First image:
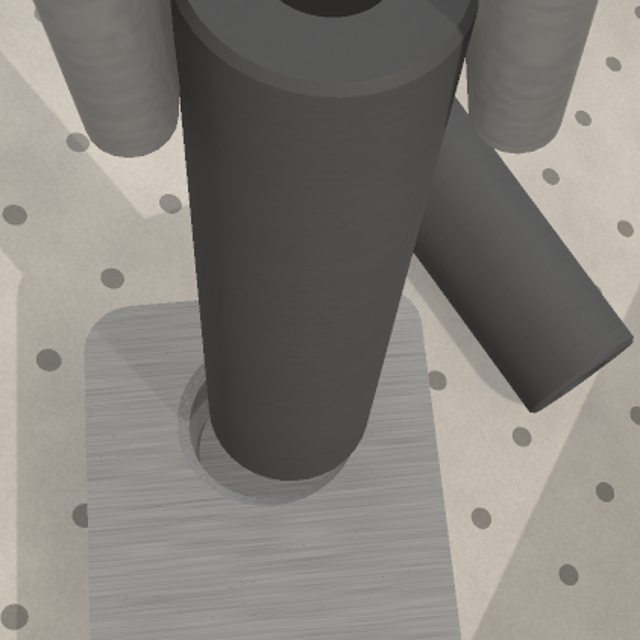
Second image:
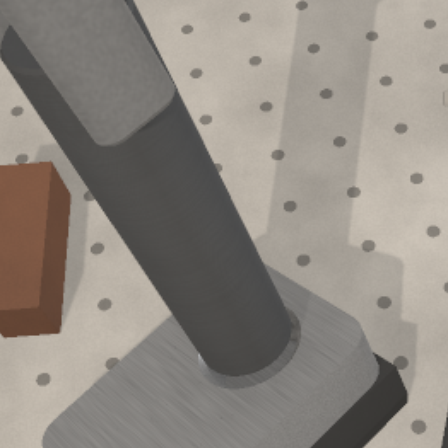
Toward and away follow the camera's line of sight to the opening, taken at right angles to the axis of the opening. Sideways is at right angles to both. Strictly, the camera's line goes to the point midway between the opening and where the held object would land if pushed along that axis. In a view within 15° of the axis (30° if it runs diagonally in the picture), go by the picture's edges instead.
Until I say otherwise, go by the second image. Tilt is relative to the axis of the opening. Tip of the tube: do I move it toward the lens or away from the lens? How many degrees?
Toward the lens, 5°

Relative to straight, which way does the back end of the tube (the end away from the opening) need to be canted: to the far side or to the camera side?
Far side

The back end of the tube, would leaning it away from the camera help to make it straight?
Yes

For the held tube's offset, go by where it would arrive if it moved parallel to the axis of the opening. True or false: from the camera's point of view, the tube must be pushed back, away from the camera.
True

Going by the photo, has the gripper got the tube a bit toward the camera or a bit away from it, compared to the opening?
A bit toward the camera, 4.5 mm.

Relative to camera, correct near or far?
Far
